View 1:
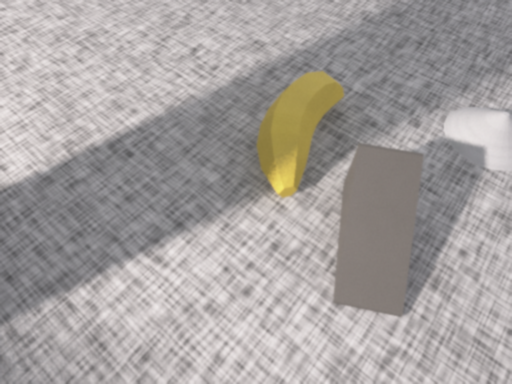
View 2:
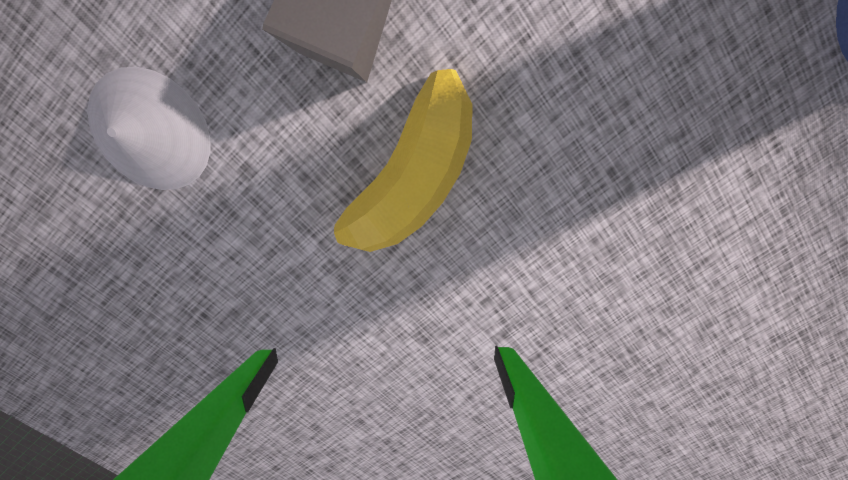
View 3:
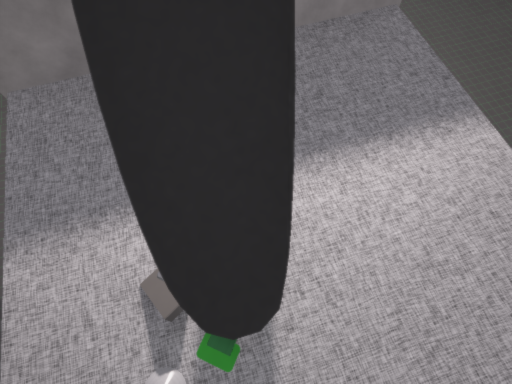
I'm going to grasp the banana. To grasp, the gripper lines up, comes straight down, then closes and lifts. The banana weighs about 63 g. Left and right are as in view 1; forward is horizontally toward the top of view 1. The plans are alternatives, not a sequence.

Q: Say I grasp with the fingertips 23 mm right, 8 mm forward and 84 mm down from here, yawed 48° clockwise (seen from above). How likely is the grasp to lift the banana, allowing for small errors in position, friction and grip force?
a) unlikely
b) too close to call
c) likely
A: a

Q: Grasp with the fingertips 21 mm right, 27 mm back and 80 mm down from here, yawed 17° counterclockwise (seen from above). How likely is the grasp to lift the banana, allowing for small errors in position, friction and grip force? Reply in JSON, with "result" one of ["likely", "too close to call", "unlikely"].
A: {"result": "unlikely"}

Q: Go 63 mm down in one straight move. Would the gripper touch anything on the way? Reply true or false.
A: false
